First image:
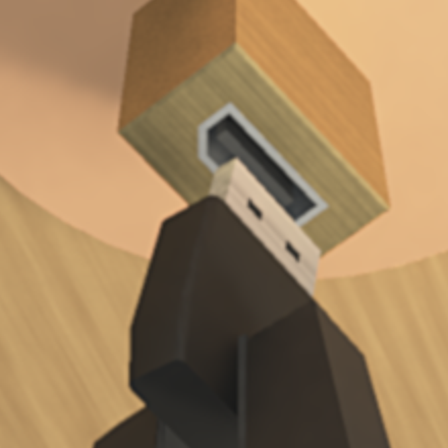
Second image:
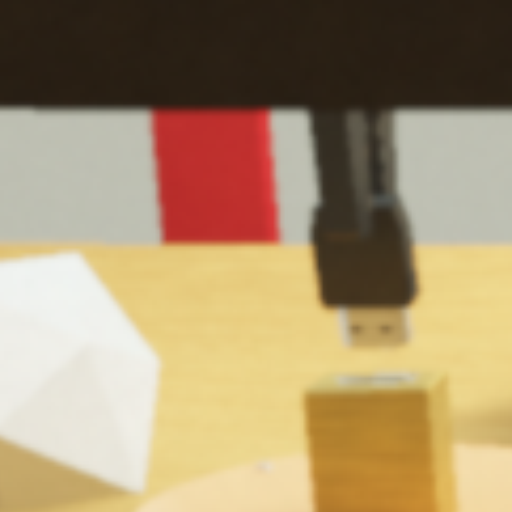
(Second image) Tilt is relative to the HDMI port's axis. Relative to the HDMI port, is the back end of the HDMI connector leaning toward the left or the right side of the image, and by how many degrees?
Toward the left side, 3 degrees
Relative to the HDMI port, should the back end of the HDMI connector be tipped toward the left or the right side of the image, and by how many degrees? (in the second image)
Toward the right side, 3 degrees
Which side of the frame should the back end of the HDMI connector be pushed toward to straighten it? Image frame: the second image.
Right
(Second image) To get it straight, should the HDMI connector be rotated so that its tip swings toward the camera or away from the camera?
Toward the camera
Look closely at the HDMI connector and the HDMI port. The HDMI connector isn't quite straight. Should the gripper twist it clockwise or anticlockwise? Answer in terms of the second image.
anticlockwise
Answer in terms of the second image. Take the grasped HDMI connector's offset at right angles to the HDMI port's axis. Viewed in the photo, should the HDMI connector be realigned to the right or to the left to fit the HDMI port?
Left
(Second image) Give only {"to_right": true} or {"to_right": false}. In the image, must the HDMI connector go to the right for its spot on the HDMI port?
{"to_right": false}
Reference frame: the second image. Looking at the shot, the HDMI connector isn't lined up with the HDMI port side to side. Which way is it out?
Right
